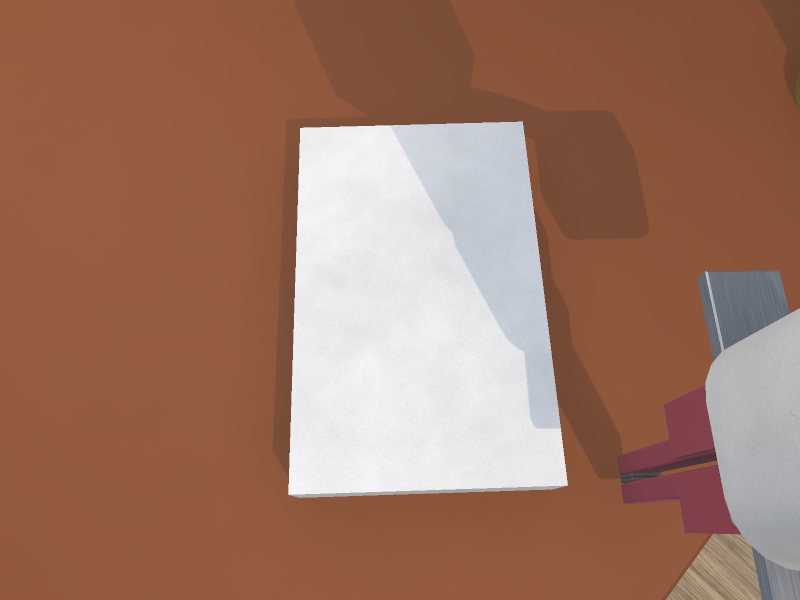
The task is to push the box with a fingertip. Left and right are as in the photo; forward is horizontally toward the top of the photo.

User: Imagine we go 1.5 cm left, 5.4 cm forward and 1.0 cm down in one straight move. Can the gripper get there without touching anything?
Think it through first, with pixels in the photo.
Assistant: Path of the gripper's tip: (634, 479) to (580, 364)
Height above the table: 1.5 cm to 0.5 cm
Nothing is in the way.
Answer: Yes
